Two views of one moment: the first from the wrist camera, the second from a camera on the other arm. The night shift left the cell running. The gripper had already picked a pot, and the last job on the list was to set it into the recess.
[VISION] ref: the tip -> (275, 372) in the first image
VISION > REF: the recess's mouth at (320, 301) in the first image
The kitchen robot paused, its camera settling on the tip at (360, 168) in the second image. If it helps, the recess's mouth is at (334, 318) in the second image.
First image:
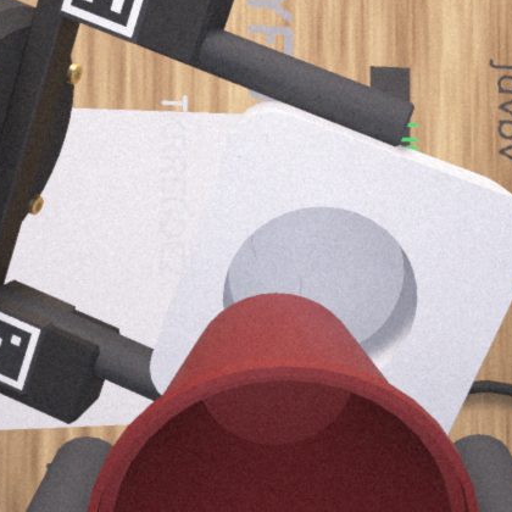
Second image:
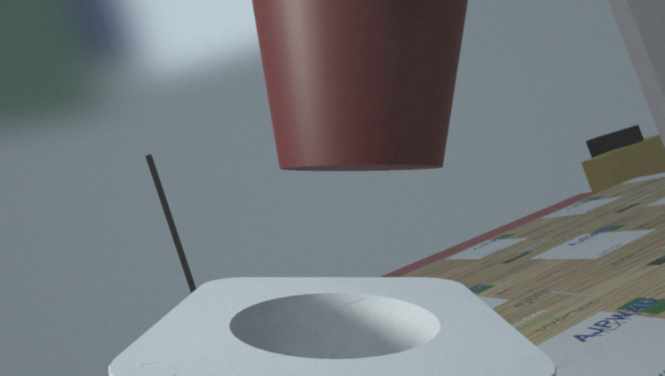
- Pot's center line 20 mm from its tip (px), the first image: (278, 442)
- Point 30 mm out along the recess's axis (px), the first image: (330, 373)
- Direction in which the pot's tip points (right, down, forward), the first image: [-0.03, -0.26, 0.97]
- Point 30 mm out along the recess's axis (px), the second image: (334, 151)
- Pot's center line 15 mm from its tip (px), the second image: (359, 76)
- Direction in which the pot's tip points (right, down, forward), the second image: [0.01, 1.00, 0.00]
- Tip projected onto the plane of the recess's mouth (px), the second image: (360, 332)
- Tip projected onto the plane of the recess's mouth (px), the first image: (276, 307)

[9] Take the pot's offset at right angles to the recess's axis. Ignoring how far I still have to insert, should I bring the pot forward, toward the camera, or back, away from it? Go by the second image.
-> I should bring it back.

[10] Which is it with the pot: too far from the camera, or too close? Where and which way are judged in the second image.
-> Too close to the camera, 7.1 mm.

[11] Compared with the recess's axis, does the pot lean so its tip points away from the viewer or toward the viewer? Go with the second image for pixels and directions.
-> Toward

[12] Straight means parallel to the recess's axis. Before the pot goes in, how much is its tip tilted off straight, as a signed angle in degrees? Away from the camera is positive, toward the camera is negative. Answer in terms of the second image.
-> -2°

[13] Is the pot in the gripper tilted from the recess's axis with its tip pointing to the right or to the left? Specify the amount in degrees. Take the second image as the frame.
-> 1° right

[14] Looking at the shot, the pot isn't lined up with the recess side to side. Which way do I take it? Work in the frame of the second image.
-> Left

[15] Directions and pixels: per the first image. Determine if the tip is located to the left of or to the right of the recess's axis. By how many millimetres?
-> 8.3 mm left
